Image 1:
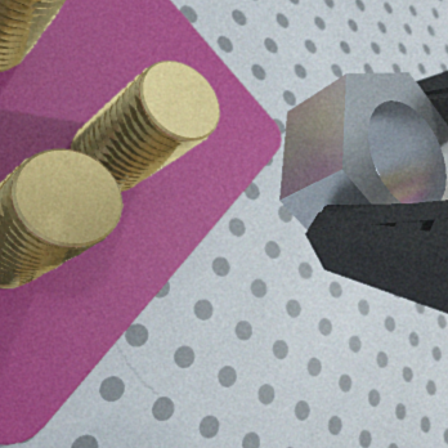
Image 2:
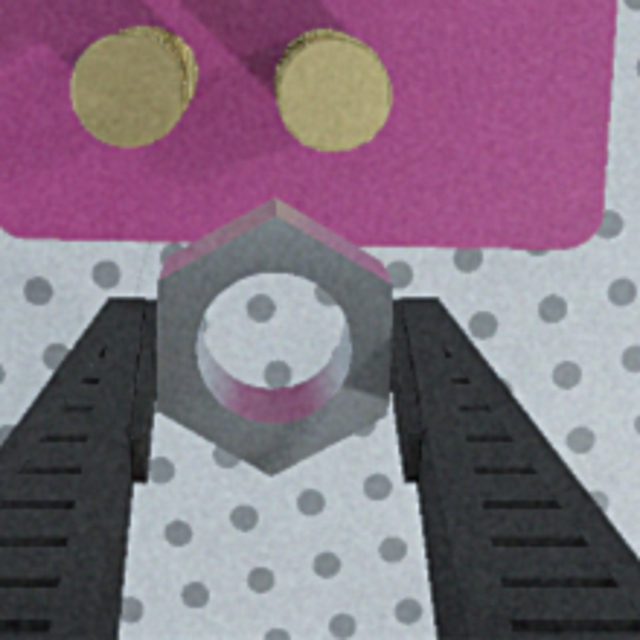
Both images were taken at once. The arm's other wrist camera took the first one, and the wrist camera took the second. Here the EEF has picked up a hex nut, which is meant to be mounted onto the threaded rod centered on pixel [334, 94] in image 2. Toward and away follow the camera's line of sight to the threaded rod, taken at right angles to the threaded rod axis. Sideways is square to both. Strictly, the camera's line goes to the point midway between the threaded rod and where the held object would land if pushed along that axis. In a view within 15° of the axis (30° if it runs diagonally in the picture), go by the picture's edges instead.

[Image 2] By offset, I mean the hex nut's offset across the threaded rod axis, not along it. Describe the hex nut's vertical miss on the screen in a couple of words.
Too far down
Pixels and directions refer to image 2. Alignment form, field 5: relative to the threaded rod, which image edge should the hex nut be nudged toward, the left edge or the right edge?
Right edge
